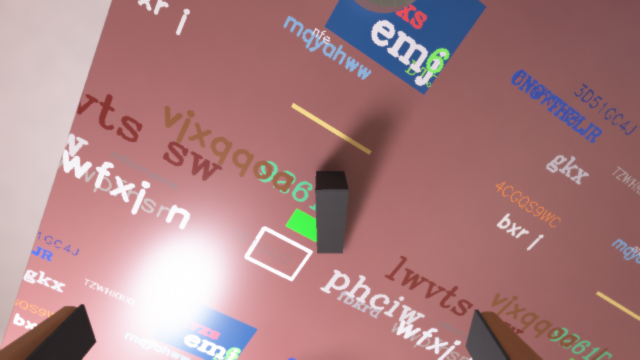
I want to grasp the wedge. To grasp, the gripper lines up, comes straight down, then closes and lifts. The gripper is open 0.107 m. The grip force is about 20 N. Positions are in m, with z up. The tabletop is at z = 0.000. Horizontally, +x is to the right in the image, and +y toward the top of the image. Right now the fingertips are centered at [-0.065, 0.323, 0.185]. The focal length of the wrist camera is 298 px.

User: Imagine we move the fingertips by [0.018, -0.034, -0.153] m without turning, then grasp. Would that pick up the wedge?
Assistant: Yes.
